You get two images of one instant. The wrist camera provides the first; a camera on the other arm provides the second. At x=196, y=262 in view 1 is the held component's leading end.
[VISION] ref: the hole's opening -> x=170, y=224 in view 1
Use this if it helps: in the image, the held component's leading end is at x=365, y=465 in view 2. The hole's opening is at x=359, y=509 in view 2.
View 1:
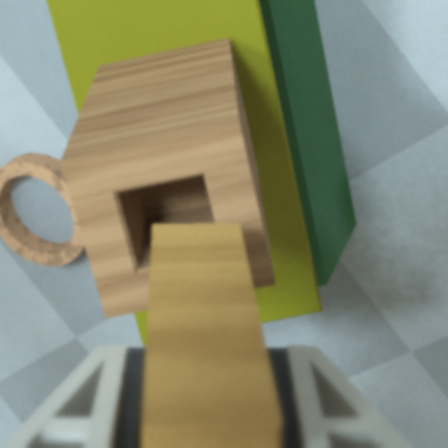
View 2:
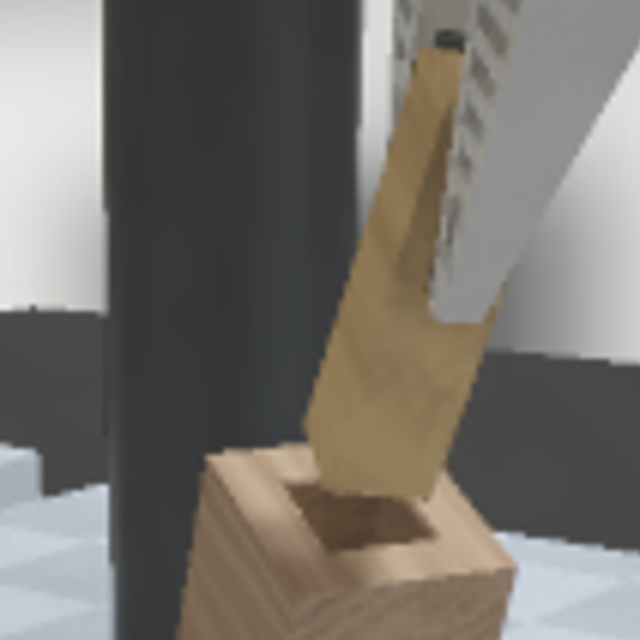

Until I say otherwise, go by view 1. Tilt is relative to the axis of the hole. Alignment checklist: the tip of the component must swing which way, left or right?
right
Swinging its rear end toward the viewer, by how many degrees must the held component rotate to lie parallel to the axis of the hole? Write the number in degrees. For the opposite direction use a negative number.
-5
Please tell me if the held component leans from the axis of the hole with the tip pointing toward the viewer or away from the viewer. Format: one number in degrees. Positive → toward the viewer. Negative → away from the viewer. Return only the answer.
-5
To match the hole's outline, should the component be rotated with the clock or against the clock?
against
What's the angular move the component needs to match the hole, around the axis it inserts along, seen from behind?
12 degrees counterclockwise
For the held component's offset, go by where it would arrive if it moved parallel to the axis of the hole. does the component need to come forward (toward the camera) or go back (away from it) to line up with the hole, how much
forward, 1 mm
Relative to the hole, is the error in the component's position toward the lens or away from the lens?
Away from the lens
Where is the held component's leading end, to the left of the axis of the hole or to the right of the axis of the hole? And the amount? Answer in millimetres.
right, 4 mm
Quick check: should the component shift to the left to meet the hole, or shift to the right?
It should shift to the left.
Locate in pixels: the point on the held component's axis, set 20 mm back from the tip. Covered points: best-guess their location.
x=201, y=330
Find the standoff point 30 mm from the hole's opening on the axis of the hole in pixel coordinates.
x=162, y=337
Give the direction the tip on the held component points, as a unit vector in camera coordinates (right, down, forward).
[-0.04, -0.20, 0.98]
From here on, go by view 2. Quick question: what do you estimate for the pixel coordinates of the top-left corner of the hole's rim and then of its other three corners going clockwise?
x=283, y=482, x=387, y=471, x=436, y=536, x=329, y=550
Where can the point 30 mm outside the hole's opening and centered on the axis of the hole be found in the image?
x=404, y=286
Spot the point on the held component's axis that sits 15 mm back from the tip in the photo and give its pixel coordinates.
x=401, y=355
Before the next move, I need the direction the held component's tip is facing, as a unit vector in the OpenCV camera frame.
[-0.23, 0.84, 0.50]
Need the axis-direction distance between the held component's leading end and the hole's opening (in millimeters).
9 mm
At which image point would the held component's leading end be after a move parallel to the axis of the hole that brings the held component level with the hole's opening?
x=352, y=529
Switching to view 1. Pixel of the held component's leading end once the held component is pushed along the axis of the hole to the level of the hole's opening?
x=196, y=234
